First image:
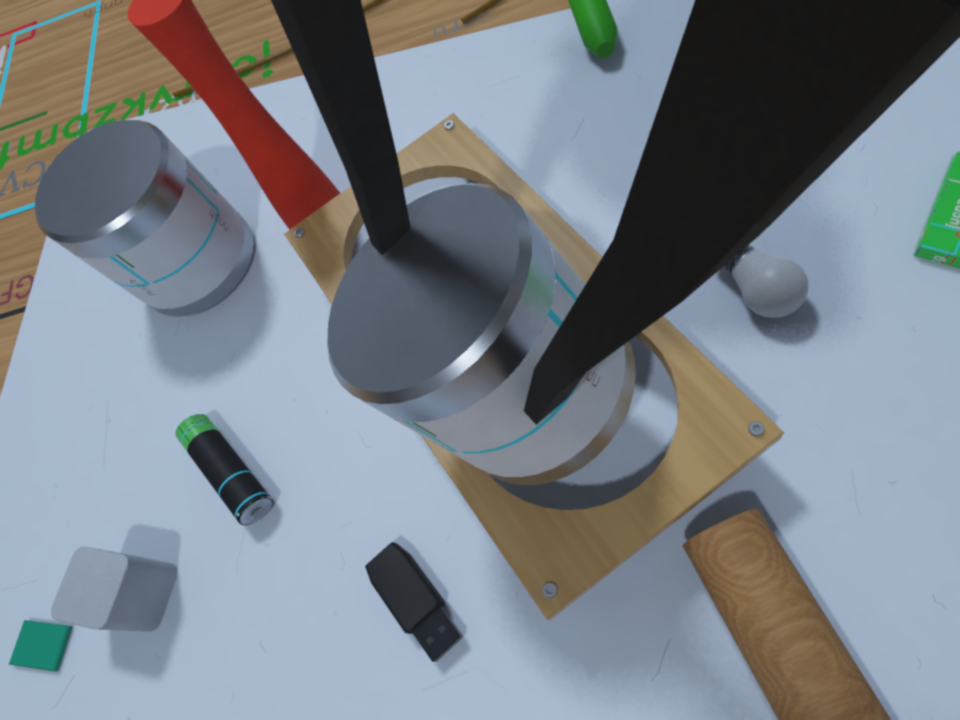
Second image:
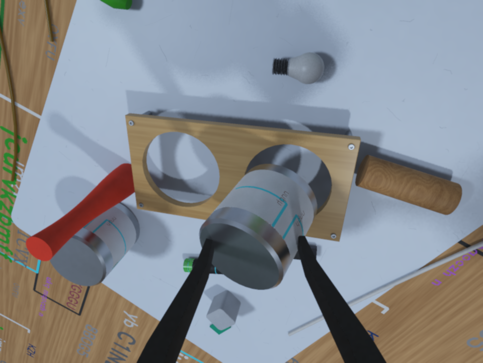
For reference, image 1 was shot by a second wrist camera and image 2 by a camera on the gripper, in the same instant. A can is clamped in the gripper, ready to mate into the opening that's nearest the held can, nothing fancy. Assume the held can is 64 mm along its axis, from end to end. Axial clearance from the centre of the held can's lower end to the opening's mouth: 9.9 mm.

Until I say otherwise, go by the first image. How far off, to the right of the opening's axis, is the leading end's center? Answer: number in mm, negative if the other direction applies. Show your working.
Leading end at (543, 391), opening at (567, 402)
Gap along the axis ≈ 9.9 mm
Pushed straight in, it lands at (548, 402)
Its miss has a component of 17.8 px to the left
Scale that way ≈ 3.14 px/mm
Offset = 17.8 / 3.14 = 5.7 mm
Final answer: -5.7
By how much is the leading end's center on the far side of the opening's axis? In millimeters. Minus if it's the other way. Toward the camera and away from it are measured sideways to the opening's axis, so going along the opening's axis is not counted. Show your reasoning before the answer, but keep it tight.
The first image: leading end at (543, 391), opening at (567, 402)
The second image: leading end at (279, 196), opening at (286, 185)
Let g be the gap along the axis, d the offset away from the first image's camera, and s the offset to the right in the first image
s ≈ -5.7 mm
In the first image it looks 5.5 mm out along the axis: 0.36 g + 0.93 d + 0.04 s = 5.5
In the second image it looks 9.0 mm out along the axis: 0.46 g - 0.2 d - 0.87 s = 9.0
Solving: g = 9.8 mm, d = 2.4 mm
Final answer: 2.4
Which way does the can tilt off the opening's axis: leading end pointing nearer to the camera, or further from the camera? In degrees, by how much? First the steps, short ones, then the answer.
Leading end at (543, 391)
50 mm back along its center line: (450, 312)
If it were straight, that would be at (513, 316)
The difference has a component of 33.1 px further from the camera
At about 3.52 px/mm, that's 33.1 / 3.52 = 9.4 mm
Its tail end leans asin(9.4 / 50) = 11° that way, so its leading end points nearer to the camera
Final answer: nearer, 11°
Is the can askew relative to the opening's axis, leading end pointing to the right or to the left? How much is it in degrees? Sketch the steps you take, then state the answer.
Leading end at (543, 391)
50 mm back along its center line: (450, 312)
If it were straight, that would be at (513, 316)
The difference has a component of 59.7 px to the left
At about 4.08 px/mm, that's 59.7 / 4.08 = 14.6 mm
Its tail end leans asin(14.6 / 50) = 17° that way, so its leading end points to the right
Final answer: right, 17°
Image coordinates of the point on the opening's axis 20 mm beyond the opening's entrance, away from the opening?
(559, 379)
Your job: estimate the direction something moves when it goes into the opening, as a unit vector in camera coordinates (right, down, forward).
[0.23, 0.41, 0.88]
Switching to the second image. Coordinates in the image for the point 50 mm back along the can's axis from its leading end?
(248, 242)
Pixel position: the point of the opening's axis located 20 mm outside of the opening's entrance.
(283, 198)
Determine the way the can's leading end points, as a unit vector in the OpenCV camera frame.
[0.49, -0.56, 0.67]
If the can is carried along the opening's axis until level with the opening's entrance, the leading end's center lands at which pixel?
(280, 190)
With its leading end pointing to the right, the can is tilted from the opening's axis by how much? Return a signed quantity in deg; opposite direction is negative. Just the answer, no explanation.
14
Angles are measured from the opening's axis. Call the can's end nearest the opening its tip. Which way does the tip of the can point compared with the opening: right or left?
Right
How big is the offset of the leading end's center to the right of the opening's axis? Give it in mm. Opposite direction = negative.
-3.5
